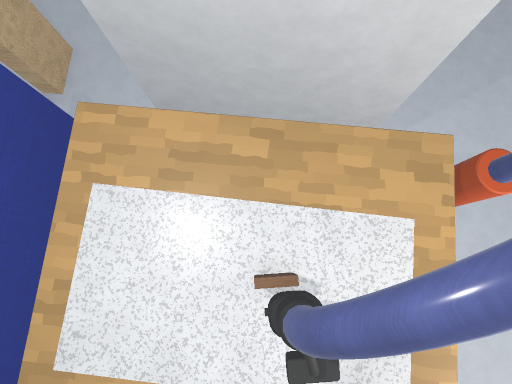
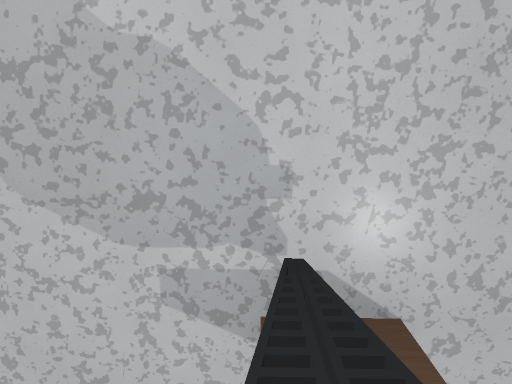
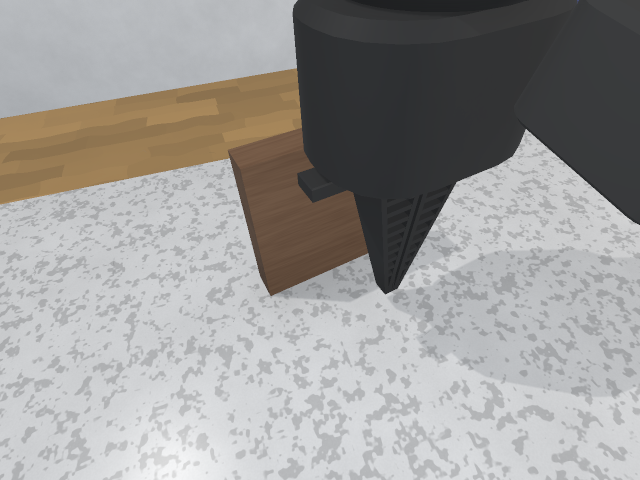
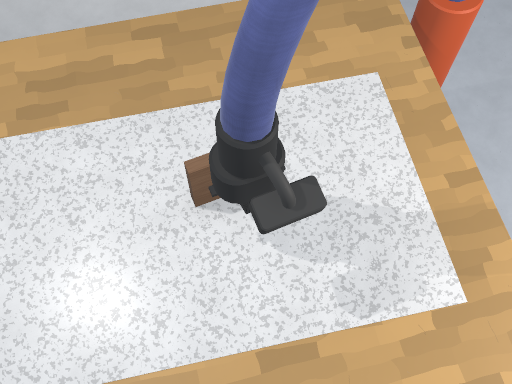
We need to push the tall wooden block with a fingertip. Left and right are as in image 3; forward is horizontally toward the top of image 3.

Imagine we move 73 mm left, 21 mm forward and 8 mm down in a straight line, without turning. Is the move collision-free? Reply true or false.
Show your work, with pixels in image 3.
Path of the gripper's tip: (386, 285) to (259, 268)
Height above the table: 13 mm to 5 mm
After 33 mm, a finger hits the tall wooden block at (309, 146).
Answer: false
